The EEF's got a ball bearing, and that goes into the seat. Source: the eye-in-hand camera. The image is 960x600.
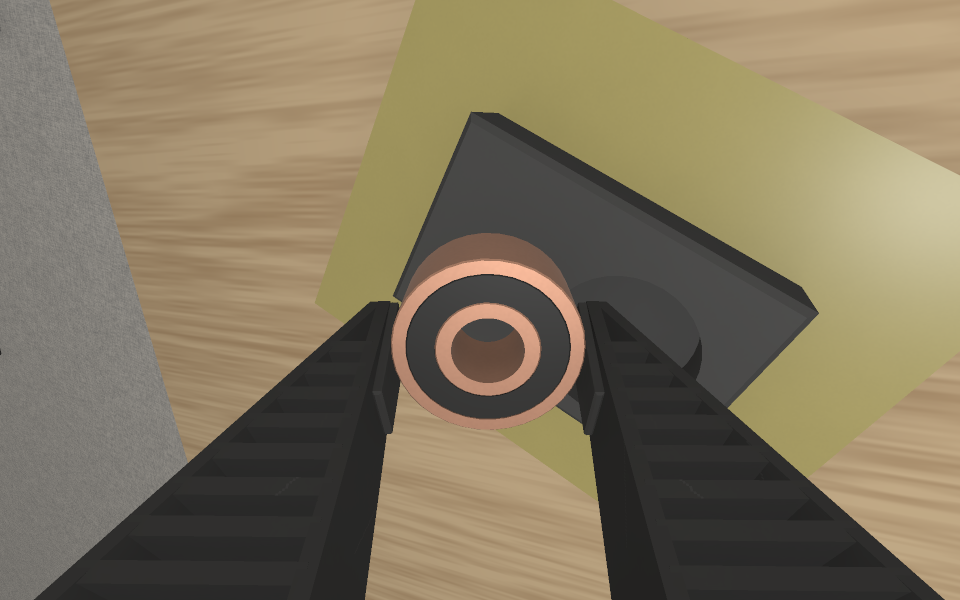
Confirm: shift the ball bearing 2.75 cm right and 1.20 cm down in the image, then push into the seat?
Not yet. Swing the ball bearing's back end 21 degrees left and 3 degrees up in the image, pivoting on its leading end. Then make that move, and guide it straight in.
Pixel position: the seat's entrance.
(617, 349)
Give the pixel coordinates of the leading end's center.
(487, 313)
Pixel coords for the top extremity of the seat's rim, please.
(625, 276)
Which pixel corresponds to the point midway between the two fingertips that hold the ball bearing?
(487, 324)
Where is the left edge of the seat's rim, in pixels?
(543, 337)
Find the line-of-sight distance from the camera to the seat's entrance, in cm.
12.5 cm
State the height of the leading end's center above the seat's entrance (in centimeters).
1.79 cm
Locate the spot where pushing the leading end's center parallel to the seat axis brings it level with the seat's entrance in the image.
(513, 290)
